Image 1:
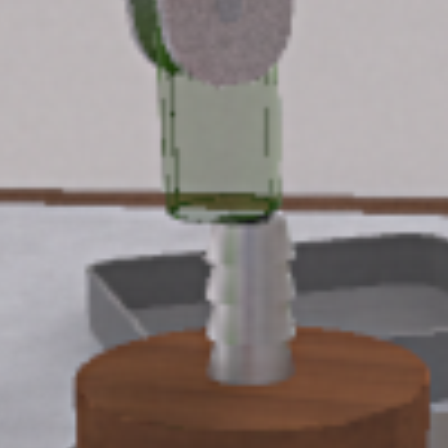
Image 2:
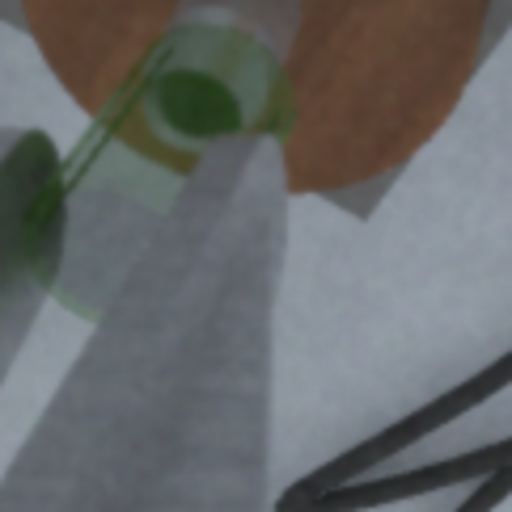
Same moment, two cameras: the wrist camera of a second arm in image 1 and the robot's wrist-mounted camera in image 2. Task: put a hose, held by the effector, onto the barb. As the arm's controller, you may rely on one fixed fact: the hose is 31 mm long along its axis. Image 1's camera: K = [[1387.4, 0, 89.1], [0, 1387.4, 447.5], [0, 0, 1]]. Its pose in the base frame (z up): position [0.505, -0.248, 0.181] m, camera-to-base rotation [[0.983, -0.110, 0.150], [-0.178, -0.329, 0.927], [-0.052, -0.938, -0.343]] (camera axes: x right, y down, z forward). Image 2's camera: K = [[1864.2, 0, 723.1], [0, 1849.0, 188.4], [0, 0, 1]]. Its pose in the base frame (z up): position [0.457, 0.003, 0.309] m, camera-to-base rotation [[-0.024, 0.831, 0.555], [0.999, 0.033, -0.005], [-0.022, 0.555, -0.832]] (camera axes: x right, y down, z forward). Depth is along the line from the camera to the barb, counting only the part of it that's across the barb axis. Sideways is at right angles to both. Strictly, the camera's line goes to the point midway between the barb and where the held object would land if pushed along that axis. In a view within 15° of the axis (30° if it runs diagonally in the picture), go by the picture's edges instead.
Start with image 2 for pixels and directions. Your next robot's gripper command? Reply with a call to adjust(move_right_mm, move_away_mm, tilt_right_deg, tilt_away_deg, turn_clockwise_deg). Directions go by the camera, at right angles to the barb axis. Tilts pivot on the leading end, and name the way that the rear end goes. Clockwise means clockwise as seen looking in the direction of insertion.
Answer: adjust(-1.5, 4.1, 4, 1, 0)
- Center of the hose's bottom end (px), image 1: (223, 208)
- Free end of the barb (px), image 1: (249, 218)
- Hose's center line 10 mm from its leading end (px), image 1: (220, 140)
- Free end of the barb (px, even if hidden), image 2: (192, 111)
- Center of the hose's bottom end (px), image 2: (217, 94)
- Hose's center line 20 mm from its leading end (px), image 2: (153, 193)
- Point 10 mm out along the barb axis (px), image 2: (166, 162)
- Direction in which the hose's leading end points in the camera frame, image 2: [0.07, -0.52, 0.85]
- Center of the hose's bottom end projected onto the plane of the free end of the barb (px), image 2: (220, 89)
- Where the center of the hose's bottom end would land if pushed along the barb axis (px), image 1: (223, 216)
